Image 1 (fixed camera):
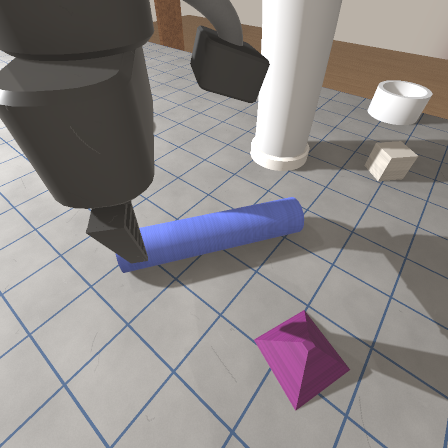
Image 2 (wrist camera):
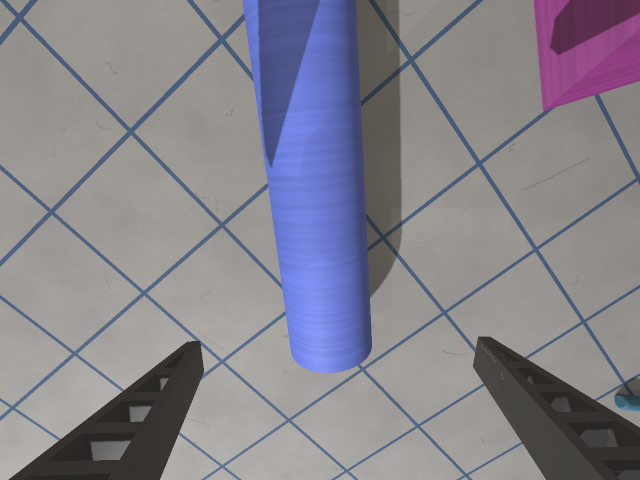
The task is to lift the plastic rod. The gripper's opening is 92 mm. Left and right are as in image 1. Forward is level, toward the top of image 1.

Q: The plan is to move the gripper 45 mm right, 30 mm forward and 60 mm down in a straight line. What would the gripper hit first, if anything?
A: Nothing
